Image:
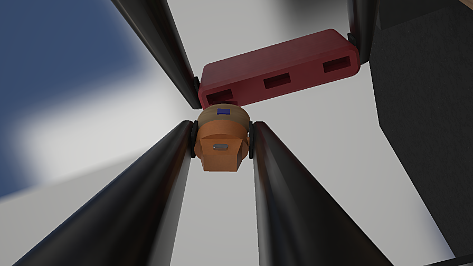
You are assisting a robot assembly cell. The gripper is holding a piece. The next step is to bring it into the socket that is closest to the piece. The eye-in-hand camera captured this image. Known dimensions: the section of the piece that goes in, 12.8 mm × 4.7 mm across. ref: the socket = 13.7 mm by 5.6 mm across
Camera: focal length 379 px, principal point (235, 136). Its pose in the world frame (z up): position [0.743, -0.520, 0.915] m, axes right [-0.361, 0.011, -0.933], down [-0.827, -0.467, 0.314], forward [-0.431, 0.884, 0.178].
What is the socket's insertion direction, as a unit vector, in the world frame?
[0.00, 1.00, 0.03]
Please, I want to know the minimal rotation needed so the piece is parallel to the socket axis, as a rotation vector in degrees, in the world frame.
[1, 0, -1]
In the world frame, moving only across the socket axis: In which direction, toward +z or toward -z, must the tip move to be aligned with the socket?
+z
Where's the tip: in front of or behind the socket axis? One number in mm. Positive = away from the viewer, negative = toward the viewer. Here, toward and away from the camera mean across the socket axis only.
2.4
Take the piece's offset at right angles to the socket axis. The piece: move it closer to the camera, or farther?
Closer
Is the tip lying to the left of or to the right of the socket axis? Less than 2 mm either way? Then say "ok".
right
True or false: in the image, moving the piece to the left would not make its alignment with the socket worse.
True
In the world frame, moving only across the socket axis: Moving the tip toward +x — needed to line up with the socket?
yes
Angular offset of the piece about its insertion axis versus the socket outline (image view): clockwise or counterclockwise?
clockwise
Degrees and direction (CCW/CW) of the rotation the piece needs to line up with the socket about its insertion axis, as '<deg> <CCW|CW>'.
17 CCW
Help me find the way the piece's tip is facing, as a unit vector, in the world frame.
[-0.02, 1.00, 0.01]
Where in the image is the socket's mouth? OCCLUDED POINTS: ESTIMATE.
(219, 96)
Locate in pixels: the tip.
(225, 105)
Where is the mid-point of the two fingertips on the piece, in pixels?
(223, 130)
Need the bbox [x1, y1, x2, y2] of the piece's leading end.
[213, 101, 237, 109]
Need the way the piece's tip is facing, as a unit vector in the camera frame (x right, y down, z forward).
[0.01, -0.44, 0.90]
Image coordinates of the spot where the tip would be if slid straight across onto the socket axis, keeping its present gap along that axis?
(219, 100)
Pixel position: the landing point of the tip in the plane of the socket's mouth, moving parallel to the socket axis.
(225, 101)
